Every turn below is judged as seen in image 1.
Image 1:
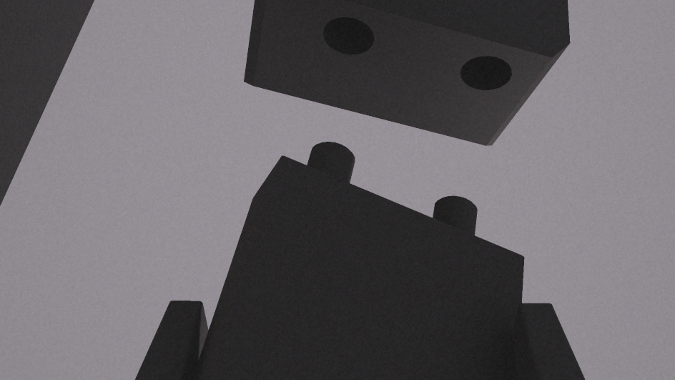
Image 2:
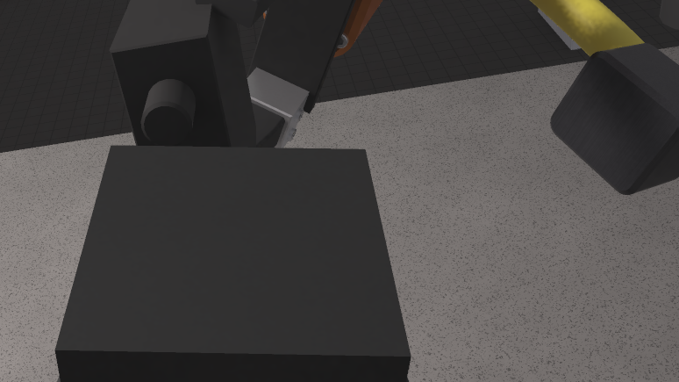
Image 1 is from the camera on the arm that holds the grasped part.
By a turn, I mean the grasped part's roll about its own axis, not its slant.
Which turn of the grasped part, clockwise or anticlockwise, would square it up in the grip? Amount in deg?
anticlockwise, 25 degrees
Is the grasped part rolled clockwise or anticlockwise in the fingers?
clockwise
